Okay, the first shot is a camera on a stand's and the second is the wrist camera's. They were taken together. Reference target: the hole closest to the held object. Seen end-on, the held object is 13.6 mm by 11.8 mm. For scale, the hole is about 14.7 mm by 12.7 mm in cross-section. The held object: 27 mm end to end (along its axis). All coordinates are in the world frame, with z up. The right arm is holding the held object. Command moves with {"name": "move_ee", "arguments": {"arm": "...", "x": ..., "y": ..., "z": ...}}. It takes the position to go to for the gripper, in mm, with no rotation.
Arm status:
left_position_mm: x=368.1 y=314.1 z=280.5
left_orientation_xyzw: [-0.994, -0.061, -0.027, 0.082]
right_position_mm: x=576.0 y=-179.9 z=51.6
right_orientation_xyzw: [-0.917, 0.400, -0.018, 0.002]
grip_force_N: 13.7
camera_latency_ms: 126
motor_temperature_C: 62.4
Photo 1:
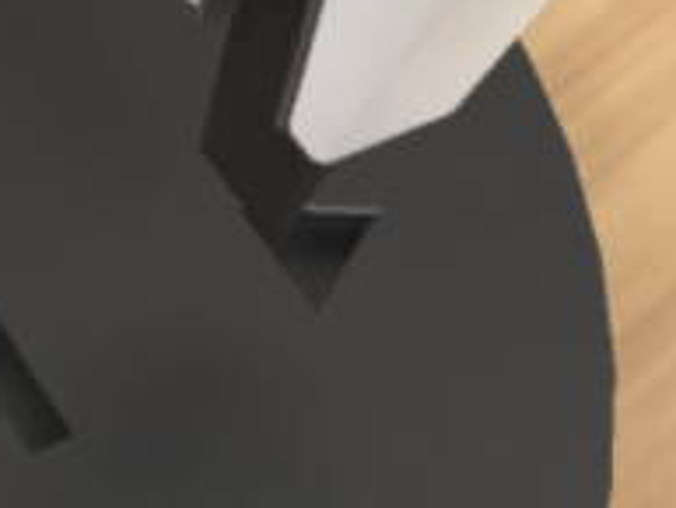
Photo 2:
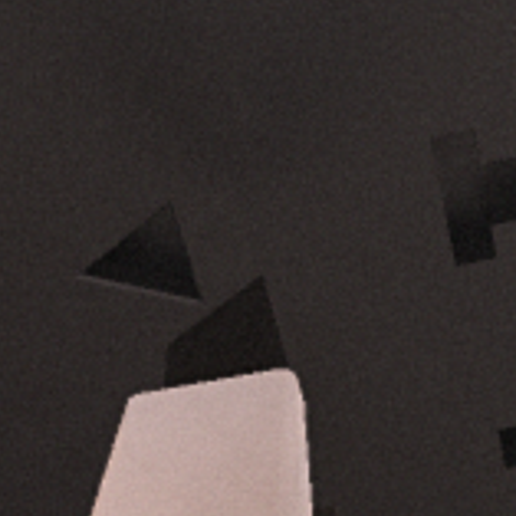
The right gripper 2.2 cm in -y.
{"name": "move_ee", "arguments": {"arm": "right", "x": 576.0, "y": -201.9, "z": 51.6}}
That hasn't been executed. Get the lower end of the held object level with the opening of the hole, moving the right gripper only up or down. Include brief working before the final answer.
Now at x=576.0 y=-179.9 z=51.6
Move by x=0.0 y=0.0 z=-20.9
x: 576.0 + 0.0 = 576.0
y: -179.9 + 0.0 = -179.9
z: 51.6 - 20.9 = 30.7
=> {"name": "move_ee", "arguments": {"arm": "right", "x": 576.0, "y": -179.9, "z": 30.7}}
